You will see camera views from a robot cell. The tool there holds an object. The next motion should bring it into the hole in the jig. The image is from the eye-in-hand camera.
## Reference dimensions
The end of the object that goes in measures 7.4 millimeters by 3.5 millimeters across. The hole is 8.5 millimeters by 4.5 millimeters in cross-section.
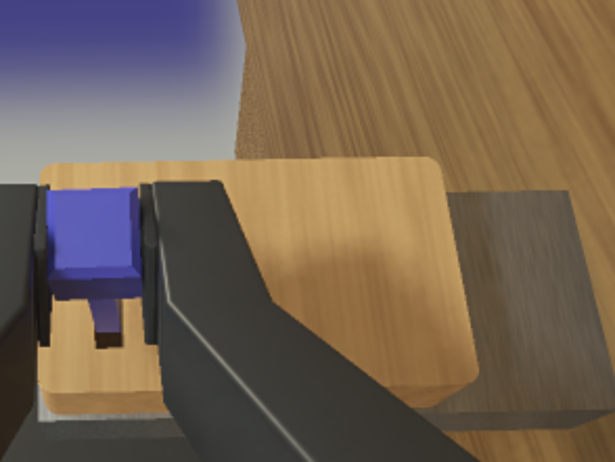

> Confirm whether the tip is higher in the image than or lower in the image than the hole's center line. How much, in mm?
lower, 0.7 mm

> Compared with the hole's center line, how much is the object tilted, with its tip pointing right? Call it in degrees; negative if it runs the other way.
2.8

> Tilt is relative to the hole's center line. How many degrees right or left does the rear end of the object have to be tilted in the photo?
2.8° right.

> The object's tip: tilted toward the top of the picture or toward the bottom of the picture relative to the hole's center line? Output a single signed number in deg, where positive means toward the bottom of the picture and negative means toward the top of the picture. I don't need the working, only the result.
-2.3

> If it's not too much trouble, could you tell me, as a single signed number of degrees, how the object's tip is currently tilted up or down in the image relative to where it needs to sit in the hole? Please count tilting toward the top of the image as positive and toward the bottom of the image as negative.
+2.3°

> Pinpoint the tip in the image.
[108, 306]

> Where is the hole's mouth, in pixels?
[108, 321]

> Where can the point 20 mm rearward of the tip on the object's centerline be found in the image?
[100, 271]

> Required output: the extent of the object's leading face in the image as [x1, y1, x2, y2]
[95, 280, 120, 332]

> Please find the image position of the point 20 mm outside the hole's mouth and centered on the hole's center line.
[109, 284]

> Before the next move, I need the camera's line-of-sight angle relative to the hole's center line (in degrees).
14.2°

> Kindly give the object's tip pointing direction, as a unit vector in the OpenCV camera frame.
[0.05, 0.43, 0.90]

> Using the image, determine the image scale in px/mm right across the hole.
6.5

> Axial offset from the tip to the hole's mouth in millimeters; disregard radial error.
Hard to tell from nearly end-on: about 8 to 25 mm. A look from the side would settle it.

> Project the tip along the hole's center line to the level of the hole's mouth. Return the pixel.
[107, 325]

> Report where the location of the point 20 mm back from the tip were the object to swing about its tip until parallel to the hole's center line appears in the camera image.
[108, 264]
